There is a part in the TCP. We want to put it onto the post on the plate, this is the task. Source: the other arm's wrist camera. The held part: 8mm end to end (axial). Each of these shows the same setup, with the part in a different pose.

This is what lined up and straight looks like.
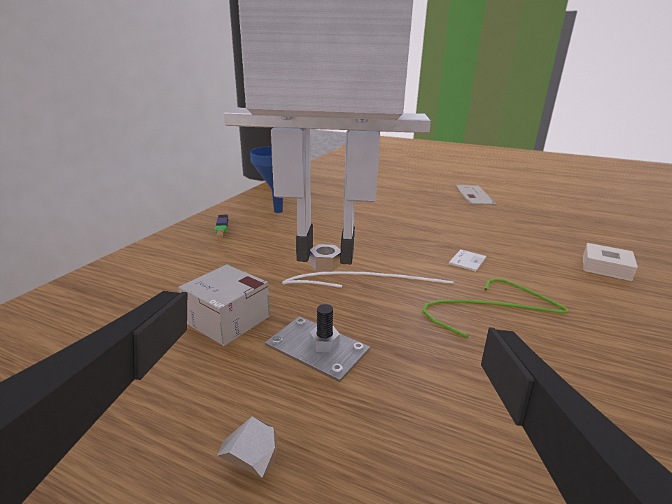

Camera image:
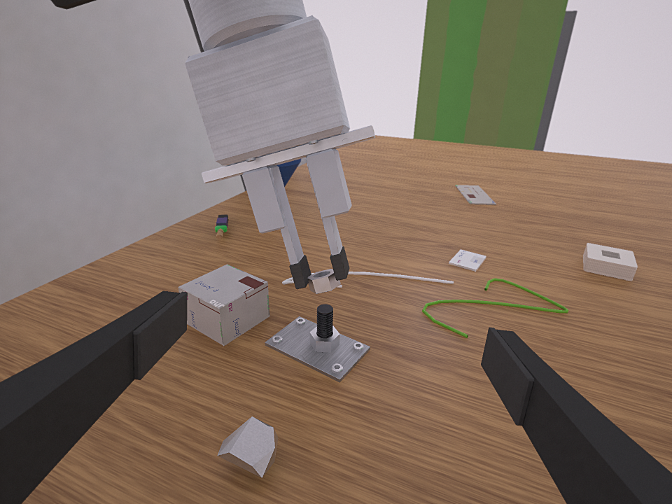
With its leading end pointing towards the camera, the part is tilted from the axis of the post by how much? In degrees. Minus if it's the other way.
14
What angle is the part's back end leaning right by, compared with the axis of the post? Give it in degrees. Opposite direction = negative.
-16
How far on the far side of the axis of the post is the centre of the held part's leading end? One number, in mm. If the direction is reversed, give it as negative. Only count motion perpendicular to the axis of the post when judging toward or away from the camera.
2

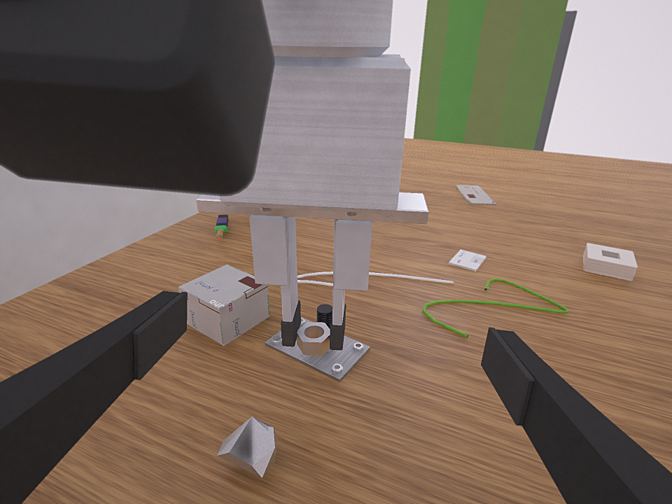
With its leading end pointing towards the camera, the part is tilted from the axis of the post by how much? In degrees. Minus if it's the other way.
-1
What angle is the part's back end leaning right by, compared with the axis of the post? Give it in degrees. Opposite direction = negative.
-2
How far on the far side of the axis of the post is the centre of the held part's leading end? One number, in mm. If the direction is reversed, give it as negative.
-34

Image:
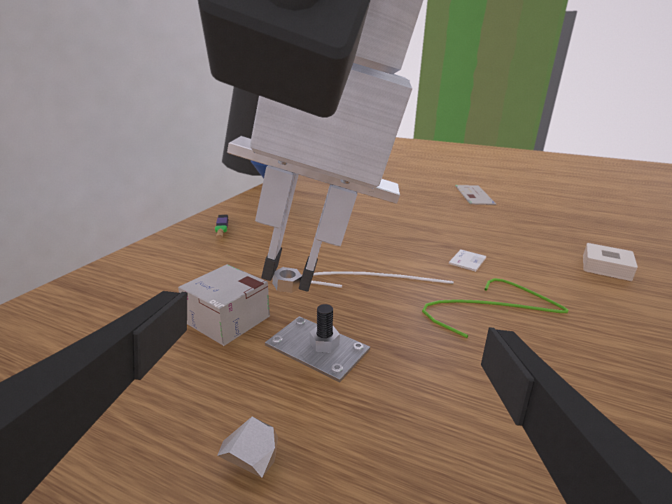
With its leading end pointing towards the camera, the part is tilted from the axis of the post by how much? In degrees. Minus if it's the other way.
-1
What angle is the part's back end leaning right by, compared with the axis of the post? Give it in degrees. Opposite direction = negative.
5
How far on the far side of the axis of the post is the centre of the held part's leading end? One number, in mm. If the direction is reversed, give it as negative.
23

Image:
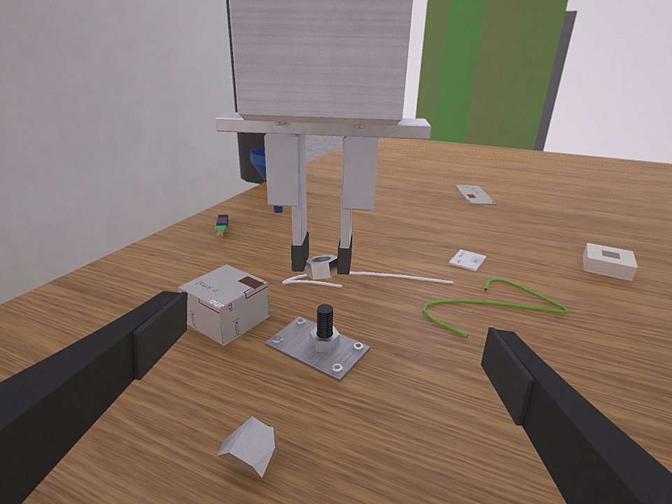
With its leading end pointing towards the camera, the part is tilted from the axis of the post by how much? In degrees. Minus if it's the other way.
12
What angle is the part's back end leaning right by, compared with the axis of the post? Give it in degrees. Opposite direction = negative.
-9
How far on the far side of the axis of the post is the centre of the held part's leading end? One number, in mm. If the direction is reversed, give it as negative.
-10
